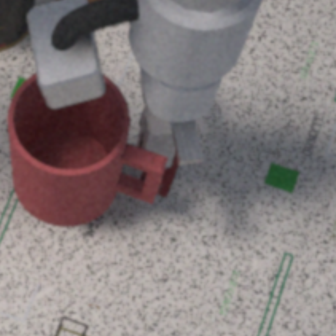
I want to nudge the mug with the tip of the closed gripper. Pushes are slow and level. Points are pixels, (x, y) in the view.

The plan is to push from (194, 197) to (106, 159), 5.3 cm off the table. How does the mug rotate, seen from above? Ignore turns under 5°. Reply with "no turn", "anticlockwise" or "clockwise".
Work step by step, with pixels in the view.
In the view, it goes mostly left.
The center of mass is at (75, 158). Projected to the push's height, it's at (76, 143).
The push's line passes through the center of mass.
Pushing left, through the center of mass, slides it with almost no turn.
Answer: no turn
